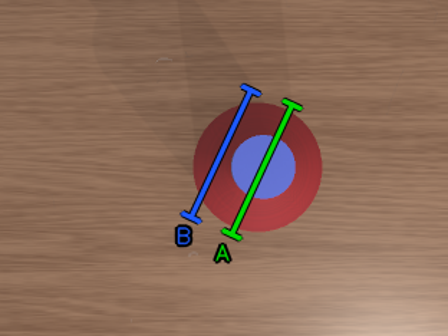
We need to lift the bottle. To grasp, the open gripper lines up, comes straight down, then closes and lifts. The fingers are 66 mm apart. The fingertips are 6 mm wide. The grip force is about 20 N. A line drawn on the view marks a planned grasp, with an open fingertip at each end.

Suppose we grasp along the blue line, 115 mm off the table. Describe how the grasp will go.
The fingers miss it, and close on air.
